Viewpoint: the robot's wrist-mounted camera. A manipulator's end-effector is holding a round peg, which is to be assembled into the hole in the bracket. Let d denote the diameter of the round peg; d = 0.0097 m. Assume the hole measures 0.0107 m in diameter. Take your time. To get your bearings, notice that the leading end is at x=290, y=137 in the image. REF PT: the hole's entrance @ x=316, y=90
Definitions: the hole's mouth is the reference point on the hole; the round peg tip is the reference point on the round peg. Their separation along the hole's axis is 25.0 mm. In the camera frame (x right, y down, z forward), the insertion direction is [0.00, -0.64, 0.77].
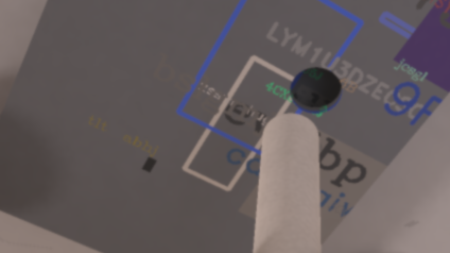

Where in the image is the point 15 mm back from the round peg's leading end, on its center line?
x=289, y=190

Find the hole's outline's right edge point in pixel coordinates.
x=342, y=90

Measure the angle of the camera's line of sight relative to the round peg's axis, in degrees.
34

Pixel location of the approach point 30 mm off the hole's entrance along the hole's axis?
x=318, y=178

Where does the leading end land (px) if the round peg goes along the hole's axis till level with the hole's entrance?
x=292, y=68

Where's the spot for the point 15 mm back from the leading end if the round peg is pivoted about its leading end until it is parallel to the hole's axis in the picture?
x=289, y=189

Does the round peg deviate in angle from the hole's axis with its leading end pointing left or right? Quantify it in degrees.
0°

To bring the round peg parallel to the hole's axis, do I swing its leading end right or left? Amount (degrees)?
0°

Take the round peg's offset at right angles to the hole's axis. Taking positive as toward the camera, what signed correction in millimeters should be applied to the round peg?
-5.1 mm

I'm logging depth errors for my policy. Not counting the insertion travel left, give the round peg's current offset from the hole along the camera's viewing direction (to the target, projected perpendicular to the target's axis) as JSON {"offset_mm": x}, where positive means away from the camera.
{"offset_mm": -5.1}
